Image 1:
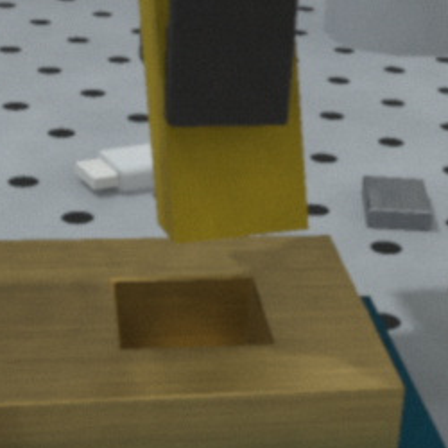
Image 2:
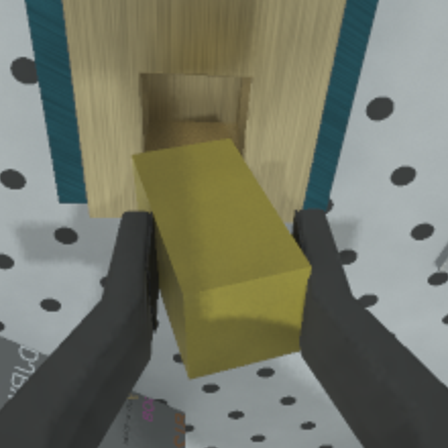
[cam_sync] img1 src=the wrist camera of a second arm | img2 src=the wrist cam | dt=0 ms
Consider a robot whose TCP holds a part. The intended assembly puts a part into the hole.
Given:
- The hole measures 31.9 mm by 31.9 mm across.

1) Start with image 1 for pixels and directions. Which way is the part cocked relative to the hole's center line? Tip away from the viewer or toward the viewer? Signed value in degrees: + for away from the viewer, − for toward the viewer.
-15
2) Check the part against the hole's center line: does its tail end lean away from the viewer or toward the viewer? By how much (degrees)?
away, 15°
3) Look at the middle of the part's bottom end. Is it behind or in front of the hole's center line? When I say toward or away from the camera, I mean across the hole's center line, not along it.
in front
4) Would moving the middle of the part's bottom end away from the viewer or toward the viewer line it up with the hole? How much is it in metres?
away, 0.0016 m
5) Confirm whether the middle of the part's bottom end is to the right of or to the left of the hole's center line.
right
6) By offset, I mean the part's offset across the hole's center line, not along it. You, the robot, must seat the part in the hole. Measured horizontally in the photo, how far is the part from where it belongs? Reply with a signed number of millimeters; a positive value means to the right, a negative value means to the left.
+8.1 mm
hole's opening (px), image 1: [189, 309]
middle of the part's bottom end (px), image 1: [230, 226]
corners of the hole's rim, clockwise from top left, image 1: [113, 279], [249, 276], [271, 342], [120, 347]
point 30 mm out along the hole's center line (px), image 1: [194, 185]
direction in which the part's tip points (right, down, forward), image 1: [0.06, 0.99, 0.15]
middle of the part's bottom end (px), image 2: [184, 188]
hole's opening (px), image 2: [194, 123]
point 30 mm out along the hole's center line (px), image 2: [194, 186]
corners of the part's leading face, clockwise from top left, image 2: [131, 154], [230, 138], [229, 217], [140, 234]
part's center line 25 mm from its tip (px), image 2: [208, 241]
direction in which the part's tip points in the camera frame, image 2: [-0.30, -0.62, 0.73]
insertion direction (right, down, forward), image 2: [-0.03, -0.70, 0.71]
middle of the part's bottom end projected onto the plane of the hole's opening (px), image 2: [185, 144]
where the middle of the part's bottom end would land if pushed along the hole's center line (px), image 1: [225, 314]
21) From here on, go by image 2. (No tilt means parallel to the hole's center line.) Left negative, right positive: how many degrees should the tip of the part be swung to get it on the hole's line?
16°
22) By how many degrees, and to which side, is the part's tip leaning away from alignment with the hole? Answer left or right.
16 degrees, left
